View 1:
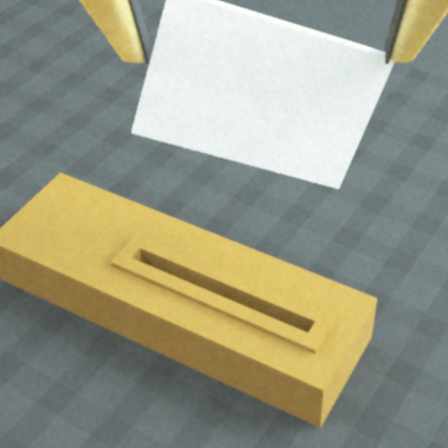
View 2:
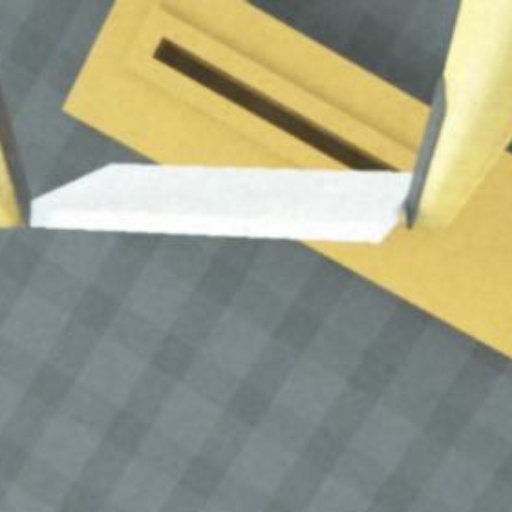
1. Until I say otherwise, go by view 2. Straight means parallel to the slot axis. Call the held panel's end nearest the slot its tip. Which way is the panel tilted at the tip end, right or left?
Right
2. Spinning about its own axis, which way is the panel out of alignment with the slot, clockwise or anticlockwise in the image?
It's out anticlockwise.
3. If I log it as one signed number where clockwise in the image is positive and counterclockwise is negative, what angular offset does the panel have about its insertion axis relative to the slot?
-28°
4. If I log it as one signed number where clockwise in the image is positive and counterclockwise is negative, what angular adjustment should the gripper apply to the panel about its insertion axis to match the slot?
28°
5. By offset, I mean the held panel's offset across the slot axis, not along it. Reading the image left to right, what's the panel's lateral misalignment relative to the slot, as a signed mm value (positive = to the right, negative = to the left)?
-6.0 mm
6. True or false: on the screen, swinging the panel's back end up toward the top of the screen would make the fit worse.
False
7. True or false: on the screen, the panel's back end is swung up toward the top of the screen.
False
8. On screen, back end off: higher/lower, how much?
Lower, 10°
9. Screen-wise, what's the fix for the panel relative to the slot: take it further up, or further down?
Take it further up on the screen.
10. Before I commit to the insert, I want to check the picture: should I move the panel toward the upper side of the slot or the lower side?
Move it toward the upper side in the picture.
